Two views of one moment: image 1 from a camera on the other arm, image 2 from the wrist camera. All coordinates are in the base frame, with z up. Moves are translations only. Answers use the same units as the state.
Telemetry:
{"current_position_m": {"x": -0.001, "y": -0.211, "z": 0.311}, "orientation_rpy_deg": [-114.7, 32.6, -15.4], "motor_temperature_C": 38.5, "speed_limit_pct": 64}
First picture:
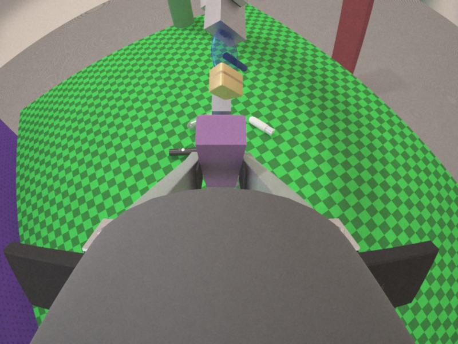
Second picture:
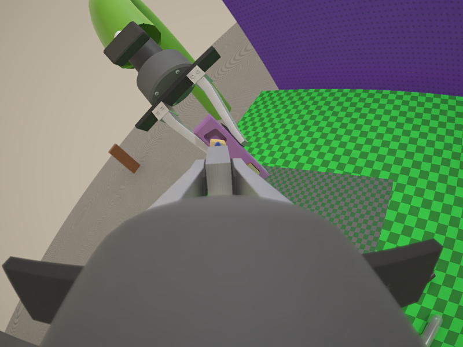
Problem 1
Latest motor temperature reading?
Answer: 38.5 C
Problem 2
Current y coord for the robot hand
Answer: -0.211 m
